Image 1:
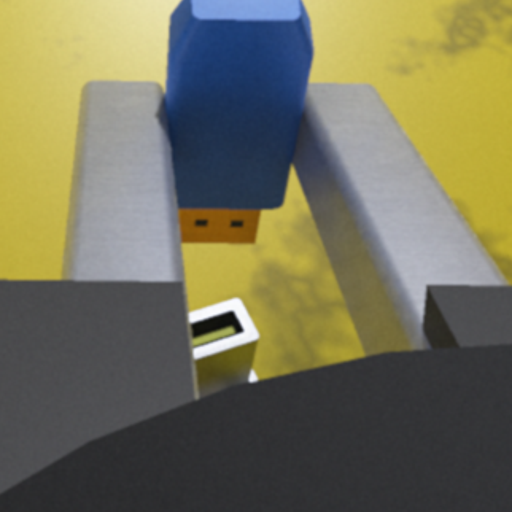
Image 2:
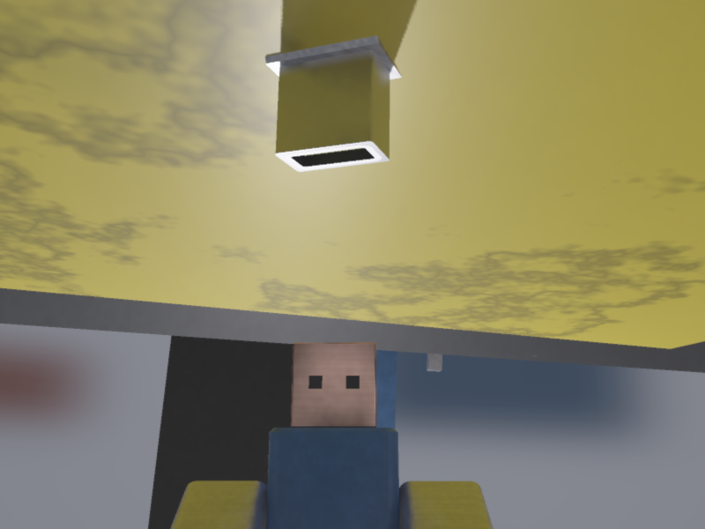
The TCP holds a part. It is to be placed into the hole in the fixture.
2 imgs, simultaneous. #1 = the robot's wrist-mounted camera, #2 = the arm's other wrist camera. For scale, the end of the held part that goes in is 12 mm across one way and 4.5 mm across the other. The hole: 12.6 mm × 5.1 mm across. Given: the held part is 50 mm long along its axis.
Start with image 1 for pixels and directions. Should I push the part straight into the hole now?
Not yet. Swing the part's tail end 3.6° farther from the camera, pivoting on its tip. Roll it 21.5° counterclockwise, as seen from its tail end. Move the part 0.9 mm right and 1.1 mm farther from the camera. Then guide it straight in.
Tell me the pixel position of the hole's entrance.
(206, 331)
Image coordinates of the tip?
(215, 232)
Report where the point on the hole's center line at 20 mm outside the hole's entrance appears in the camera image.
(217, 263)
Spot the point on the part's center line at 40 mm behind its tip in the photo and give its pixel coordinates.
(238, 57)
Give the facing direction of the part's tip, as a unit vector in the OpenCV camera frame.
[0.00, 0.62, 0.78]
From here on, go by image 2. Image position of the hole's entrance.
(332, 157)
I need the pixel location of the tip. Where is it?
(334, 344)
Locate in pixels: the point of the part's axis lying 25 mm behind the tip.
(333, 526)
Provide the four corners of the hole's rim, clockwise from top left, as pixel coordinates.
(289, 156), (364, 146), (376, 158), (303, 167)
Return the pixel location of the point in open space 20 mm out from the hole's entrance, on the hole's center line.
(329, 282)
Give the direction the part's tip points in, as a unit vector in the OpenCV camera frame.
[0.00, -0.96, 0.27]
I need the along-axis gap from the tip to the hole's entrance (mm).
29.4 mm
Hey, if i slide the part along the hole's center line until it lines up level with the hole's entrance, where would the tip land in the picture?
(339, 155)
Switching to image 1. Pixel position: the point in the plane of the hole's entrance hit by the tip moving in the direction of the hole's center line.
(200, 335)
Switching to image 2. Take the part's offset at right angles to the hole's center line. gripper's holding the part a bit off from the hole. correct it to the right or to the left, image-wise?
to the left
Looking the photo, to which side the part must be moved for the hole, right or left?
Left
